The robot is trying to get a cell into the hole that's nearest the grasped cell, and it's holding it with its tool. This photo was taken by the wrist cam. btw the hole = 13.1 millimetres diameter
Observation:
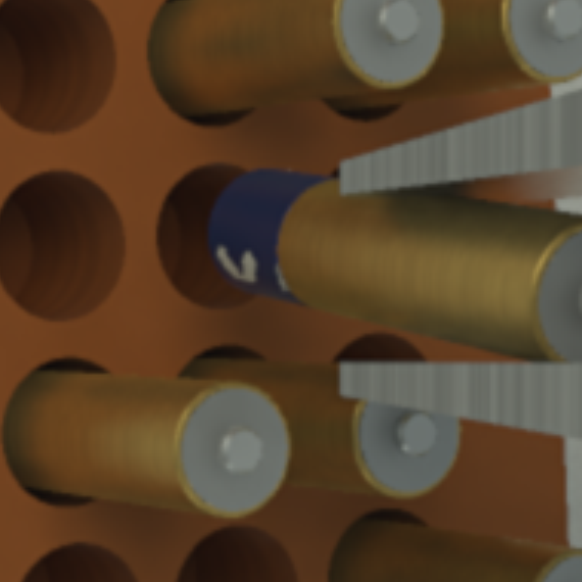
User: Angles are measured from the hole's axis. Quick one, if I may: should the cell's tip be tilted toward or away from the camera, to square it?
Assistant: Toward
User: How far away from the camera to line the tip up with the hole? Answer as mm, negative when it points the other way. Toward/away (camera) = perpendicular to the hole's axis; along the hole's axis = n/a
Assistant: 4.6
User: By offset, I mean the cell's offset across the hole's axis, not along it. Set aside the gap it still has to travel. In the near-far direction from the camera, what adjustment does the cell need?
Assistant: Move it farther from the camera.
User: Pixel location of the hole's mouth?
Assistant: [220, 236]
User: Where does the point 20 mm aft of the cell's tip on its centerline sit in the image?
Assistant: [396, 257]
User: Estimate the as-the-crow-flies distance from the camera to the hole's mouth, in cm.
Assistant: 21.8 cm
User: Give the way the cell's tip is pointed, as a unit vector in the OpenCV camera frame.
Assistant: [-0.34, -0.15, 0.93]
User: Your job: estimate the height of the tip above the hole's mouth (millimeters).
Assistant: 13.8
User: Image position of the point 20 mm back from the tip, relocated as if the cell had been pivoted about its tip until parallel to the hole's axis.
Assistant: [409, 223]
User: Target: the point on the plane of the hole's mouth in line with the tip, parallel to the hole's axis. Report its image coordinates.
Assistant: [175, 234]
